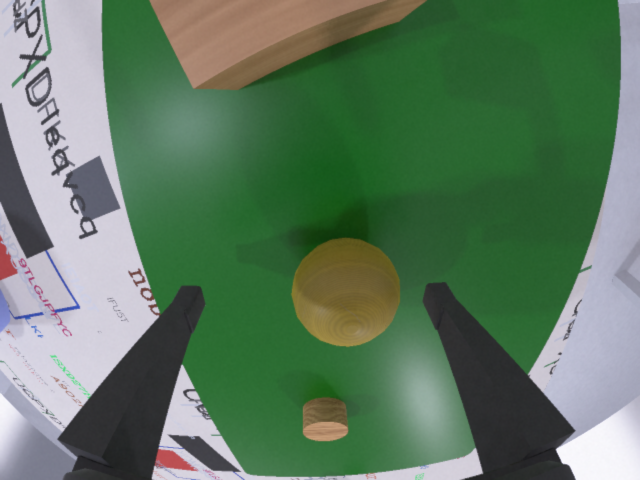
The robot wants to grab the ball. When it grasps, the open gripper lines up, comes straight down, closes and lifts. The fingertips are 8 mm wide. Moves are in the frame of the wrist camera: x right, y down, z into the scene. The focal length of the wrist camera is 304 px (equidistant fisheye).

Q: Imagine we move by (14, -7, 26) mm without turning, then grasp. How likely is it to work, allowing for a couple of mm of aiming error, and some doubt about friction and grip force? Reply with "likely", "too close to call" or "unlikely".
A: likely

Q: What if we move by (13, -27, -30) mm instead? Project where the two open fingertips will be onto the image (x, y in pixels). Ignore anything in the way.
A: (204, 227) and (487, 225)

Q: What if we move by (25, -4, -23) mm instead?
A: (247, 299) and (503, 288)

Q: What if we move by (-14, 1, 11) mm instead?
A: (184, 292) and (385, 292)

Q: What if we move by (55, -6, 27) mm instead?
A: (335, 274) and (499, 268)

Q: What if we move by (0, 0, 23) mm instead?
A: (221, 287) and (408, 284)
